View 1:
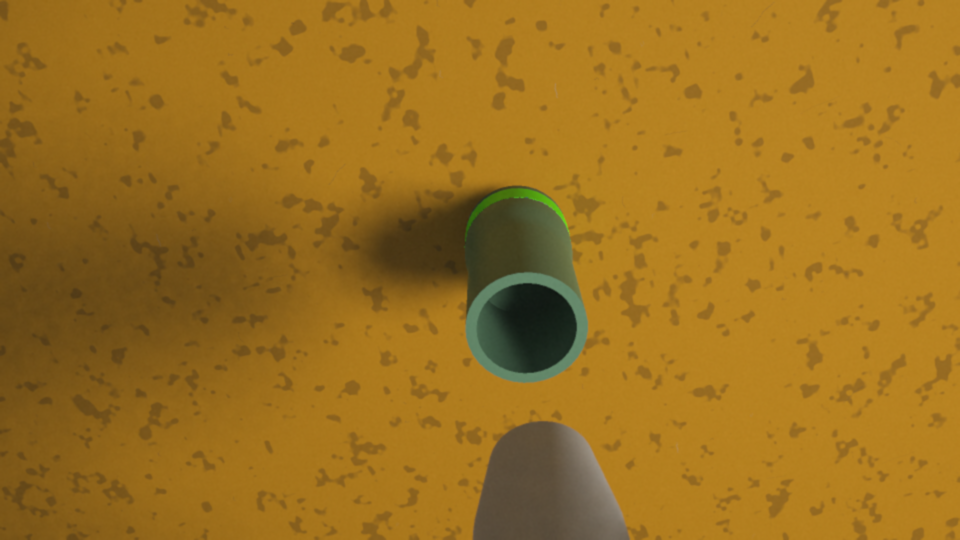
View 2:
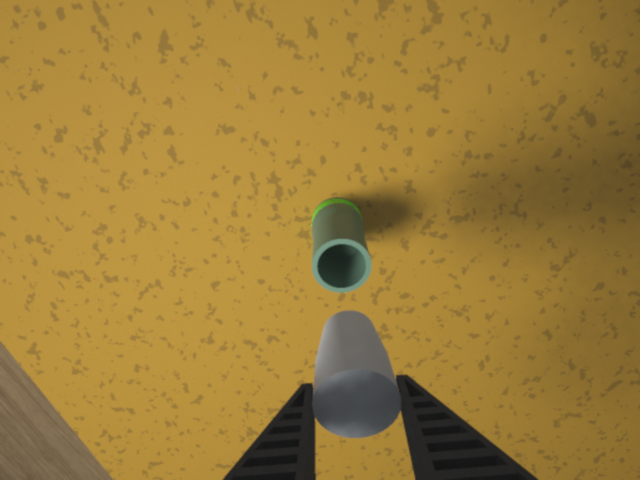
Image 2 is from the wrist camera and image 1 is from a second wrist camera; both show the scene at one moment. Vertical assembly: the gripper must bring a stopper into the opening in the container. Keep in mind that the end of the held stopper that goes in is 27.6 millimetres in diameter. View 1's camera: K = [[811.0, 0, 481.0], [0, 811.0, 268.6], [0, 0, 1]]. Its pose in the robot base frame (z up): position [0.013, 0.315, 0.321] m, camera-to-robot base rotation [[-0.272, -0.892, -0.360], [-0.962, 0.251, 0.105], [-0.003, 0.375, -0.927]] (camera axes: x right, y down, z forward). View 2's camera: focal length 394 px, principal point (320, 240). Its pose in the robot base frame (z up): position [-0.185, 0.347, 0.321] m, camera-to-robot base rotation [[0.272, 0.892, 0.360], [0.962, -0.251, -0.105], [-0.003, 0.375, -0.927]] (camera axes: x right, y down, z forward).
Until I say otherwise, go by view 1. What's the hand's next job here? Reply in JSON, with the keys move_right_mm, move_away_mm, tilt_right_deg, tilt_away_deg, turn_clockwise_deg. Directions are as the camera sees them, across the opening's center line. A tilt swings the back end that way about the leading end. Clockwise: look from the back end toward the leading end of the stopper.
{"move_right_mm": 0.0, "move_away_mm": 0.0, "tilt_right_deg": 0, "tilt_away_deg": 0, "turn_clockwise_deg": 0}
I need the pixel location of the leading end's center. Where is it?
(541, 466)
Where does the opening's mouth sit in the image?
(526, 329)
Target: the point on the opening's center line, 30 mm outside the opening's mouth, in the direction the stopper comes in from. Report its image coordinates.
(532, 383)
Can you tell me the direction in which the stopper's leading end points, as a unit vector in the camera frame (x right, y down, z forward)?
[0.00, -0.37, 0.93]
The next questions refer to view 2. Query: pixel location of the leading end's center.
(348, 332)
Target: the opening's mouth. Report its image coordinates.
(341, 266)
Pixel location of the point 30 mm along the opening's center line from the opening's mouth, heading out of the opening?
(344, 292)
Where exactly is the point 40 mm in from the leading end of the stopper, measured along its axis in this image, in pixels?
(356, 404)
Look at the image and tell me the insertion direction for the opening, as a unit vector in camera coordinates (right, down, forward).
[0.00, -0.37, 0.93]
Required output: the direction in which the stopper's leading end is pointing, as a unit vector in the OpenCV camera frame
[0.00, -0.37, 0.93]
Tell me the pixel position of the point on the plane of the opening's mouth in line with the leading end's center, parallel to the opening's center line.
(341, 266)
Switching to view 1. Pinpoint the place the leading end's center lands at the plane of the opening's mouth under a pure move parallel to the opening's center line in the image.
(526, 329)
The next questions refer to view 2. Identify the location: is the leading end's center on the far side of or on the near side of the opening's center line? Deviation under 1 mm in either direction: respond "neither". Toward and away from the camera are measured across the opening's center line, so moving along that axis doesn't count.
neither
